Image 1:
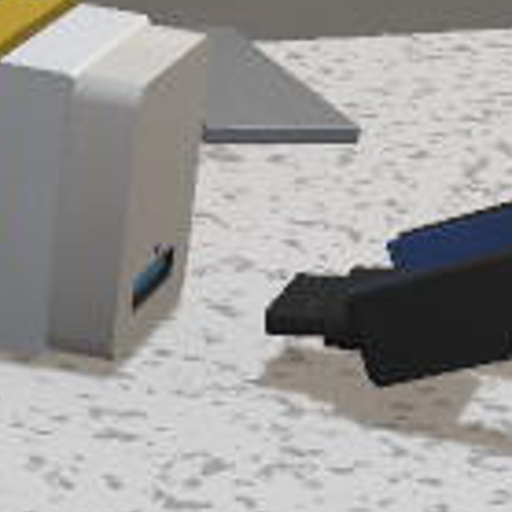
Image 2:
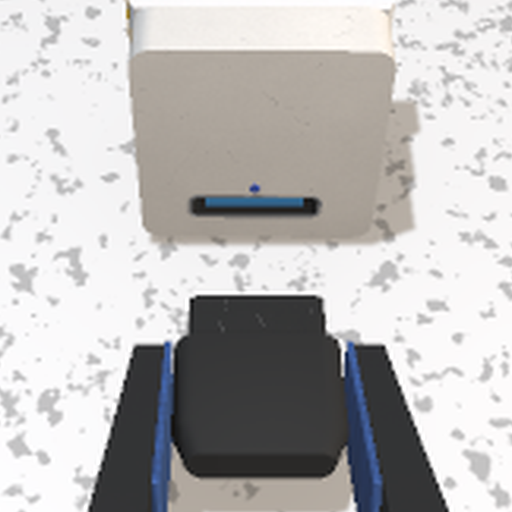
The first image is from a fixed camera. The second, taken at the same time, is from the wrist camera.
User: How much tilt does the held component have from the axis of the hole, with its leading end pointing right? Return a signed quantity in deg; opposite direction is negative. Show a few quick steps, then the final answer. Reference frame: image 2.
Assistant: Leading end at [256, 303]
30 mm back along its center line: [260, 440]
If it were straight, that would be at [258, 453]
The difference has a component of 2.2 px right
At about 6.23 px/mm, that's 2.2 / 6.23 = 0.4 mm
Its rear end leans asin(0.4 / 30) = 1° that way, so its leading end points left
So: -1

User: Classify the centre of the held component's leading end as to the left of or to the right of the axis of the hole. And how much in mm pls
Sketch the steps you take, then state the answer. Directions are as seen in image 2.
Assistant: Leading end at [256, 303], hole at [254, 206]
Gap along the axis ≈ 23.2 mm
Pushed straight in, it lands at [255, 207]
Its miss has a component of 0.7 px right
Scale that way ≈ 5.15 px/mm
Offset = 0.7 / 5.15 = 0.1 mm
So: right, 0.1 mm

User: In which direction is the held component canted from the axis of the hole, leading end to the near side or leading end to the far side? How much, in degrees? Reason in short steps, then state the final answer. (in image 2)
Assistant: If it were straight, the held component would be seen about 54° from end-on
It's seen about 47° from end-on
Its rear end leans 54 - 47 = 7° to the near side, so its leading end points to the far side
So: far side, 7°
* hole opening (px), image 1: [152, 278]
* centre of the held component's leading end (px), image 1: [281, 303]
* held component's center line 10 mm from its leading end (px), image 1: [337, 306]
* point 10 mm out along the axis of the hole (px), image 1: [208, 288]
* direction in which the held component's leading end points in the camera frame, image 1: [-0.98, -0.04, 0.18]
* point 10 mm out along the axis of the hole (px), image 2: [254, 246]
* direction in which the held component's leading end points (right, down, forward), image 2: [0.00, -0.66, 0.75]
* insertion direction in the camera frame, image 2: [0.01, -0.76, 0.65]
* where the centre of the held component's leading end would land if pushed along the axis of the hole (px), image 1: [153, 279]
